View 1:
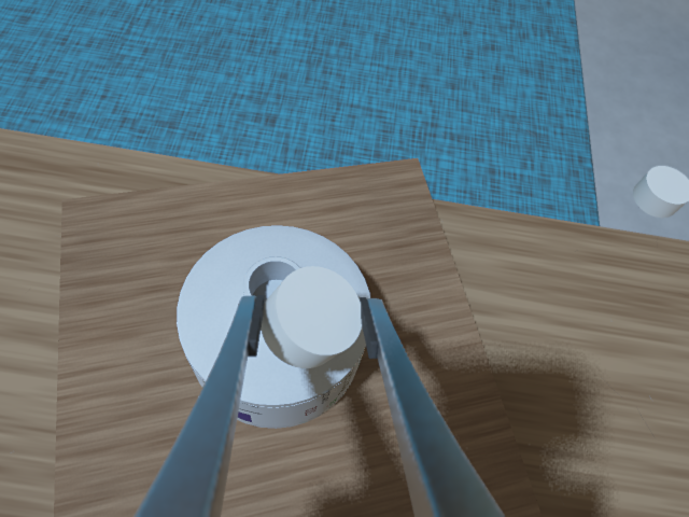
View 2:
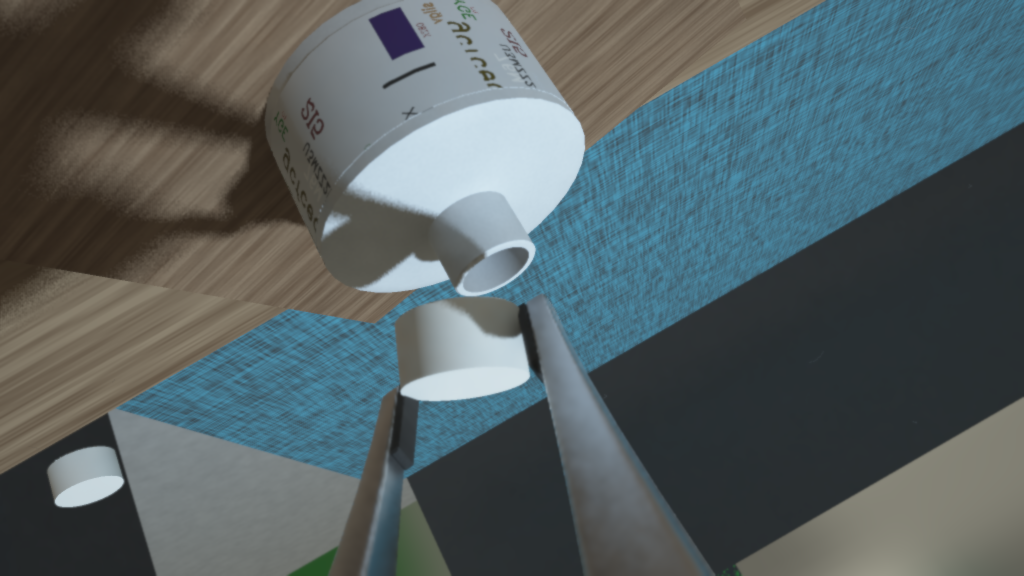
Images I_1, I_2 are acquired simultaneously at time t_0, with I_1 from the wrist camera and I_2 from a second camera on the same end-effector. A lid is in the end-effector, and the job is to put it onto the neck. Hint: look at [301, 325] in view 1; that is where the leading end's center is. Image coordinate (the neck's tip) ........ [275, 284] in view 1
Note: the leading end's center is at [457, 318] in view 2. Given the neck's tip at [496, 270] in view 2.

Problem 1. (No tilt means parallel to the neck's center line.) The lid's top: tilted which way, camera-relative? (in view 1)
Toward the camera.
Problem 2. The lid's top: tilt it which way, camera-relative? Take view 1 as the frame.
Away from the camera.
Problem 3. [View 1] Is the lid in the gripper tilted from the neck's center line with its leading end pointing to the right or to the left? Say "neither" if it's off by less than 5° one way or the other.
Left
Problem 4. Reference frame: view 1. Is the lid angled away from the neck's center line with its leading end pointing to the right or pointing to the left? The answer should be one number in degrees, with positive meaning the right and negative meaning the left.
-20
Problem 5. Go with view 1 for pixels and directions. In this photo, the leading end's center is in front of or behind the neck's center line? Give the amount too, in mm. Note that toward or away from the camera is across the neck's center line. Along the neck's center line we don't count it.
In front, 18.8 mm
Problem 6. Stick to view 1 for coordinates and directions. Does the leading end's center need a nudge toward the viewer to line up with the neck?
No
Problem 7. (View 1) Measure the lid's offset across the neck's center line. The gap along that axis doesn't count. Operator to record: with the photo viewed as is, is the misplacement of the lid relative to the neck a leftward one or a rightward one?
Rightward
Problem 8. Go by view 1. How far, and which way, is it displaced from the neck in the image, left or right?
7.8 mm right
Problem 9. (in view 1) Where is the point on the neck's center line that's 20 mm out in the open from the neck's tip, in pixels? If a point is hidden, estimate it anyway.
[273, 252]
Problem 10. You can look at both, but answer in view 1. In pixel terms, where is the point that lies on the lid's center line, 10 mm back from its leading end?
[315, 313]
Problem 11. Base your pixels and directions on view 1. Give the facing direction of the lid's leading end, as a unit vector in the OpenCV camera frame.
[-0.43, 0.42, 0.80]
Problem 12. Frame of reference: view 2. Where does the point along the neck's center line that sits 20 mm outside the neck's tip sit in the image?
[539, 345]
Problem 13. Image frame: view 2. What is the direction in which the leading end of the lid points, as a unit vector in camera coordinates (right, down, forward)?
[-0.14, -0.93, 0.34]
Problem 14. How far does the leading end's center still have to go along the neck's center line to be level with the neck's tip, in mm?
12.4 mm
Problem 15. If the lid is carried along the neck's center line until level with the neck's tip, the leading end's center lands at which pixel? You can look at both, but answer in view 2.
[430, 267]
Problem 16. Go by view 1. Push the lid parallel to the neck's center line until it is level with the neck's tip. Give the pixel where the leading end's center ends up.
[300, 341]
